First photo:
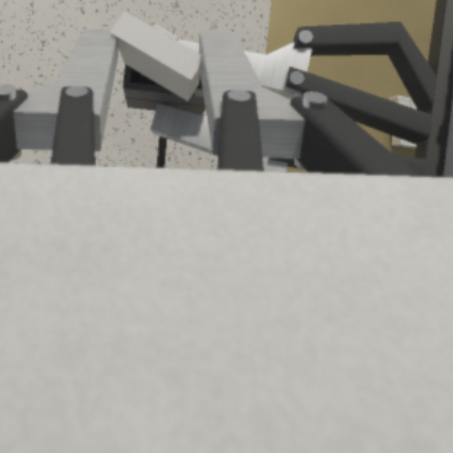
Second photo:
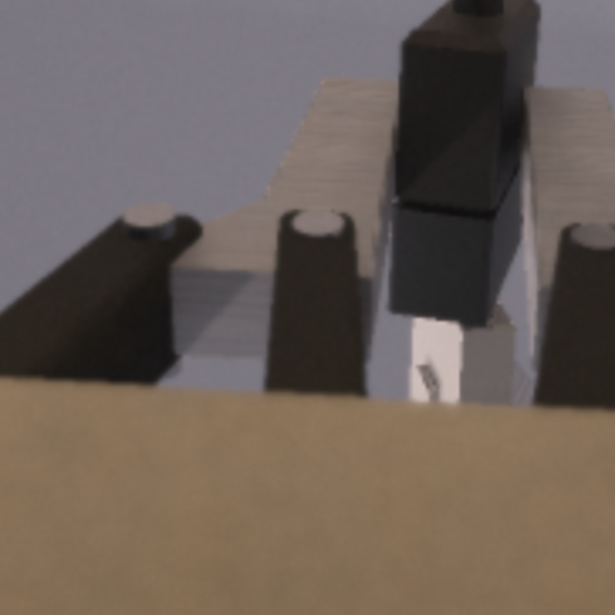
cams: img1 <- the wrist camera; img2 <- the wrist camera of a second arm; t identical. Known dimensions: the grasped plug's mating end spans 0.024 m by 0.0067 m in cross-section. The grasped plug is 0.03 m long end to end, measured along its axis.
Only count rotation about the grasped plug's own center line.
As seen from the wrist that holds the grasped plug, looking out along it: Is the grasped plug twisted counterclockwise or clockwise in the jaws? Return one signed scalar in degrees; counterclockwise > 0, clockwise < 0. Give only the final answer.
-31

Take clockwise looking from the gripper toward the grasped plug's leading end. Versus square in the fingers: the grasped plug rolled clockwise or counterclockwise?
Clockwise

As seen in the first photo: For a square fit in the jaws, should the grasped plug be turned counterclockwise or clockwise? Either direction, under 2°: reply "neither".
Counterclockwise

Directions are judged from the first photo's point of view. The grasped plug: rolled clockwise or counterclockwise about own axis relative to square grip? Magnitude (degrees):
31° clockwise
